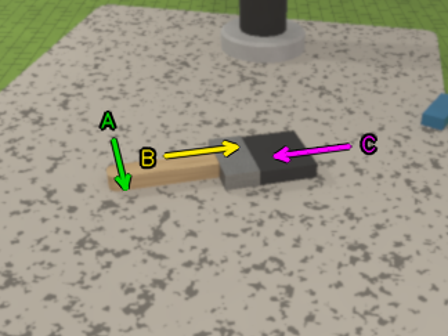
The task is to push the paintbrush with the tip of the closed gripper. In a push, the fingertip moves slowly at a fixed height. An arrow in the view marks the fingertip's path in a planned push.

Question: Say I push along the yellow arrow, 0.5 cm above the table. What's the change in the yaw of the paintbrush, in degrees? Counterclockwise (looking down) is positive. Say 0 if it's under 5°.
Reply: -17
